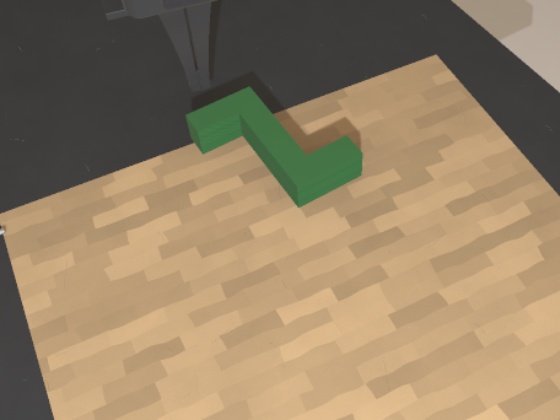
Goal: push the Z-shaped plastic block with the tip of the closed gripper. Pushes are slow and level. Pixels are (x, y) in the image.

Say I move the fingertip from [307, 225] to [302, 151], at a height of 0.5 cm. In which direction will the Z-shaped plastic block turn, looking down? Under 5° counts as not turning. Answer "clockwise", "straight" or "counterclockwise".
counterclockwise
